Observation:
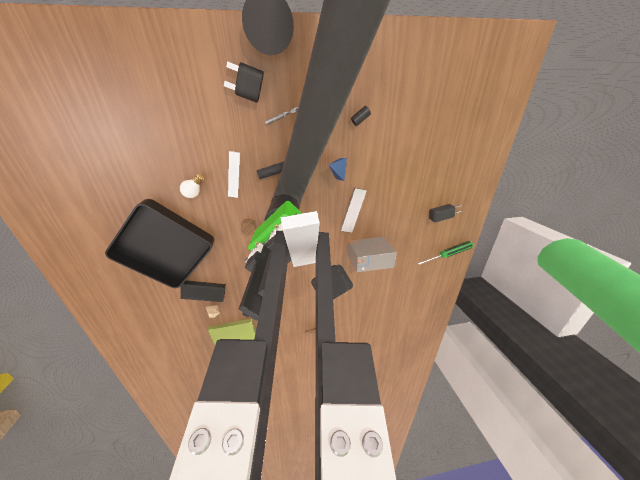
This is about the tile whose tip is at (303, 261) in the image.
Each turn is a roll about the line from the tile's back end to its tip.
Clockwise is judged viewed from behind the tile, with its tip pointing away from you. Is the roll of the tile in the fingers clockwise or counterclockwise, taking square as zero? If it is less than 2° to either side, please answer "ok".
counterclockwise
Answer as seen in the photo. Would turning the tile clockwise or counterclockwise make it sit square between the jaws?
clockwise
